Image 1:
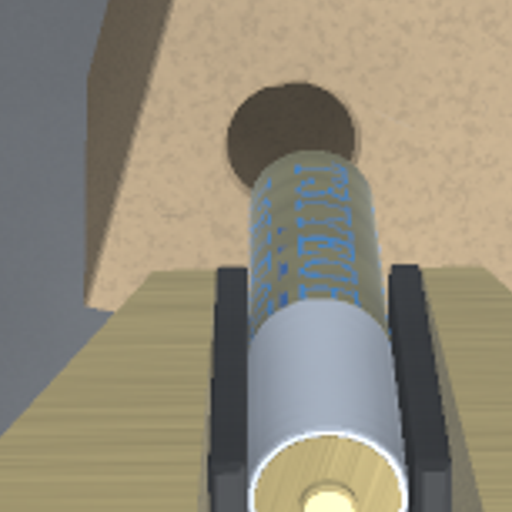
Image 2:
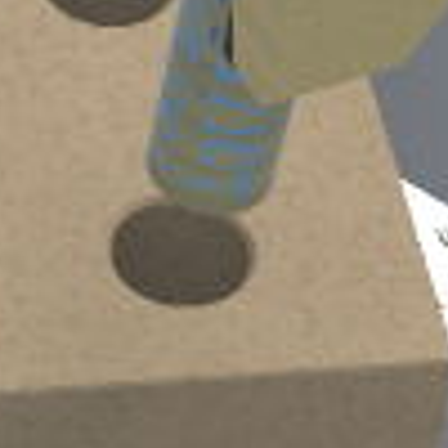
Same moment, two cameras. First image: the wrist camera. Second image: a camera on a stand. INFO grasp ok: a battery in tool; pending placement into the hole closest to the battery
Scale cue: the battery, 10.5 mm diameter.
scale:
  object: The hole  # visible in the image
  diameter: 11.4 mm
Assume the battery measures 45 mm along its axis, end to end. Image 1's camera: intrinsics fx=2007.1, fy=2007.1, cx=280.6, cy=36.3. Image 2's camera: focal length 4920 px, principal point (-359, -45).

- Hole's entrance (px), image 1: (291, 144)
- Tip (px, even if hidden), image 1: (311, 205)
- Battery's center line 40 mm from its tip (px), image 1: (325, 466)
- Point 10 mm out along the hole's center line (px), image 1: (302, 191)
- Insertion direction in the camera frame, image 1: [-0.09, -0.34, 0.94]
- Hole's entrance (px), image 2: (179, 250)
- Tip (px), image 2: (210, 167)
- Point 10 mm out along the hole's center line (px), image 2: (193, 165)
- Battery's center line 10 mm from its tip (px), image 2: (229, 86)
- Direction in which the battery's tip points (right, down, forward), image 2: [-0.07, 0.67, 0.74]
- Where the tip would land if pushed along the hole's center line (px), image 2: (199, 234)
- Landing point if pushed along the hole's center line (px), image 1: (302, 167)
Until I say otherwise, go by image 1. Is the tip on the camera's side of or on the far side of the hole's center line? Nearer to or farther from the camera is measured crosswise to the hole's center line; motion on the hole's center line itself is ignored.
Far side
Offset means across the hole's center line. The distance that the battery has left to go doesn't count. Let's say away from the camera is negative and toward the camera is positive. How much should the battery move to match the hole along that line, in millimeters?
+2.5 mm
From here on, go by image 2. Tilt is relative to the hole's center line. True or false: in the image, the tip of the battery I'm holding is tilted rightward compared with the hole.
False
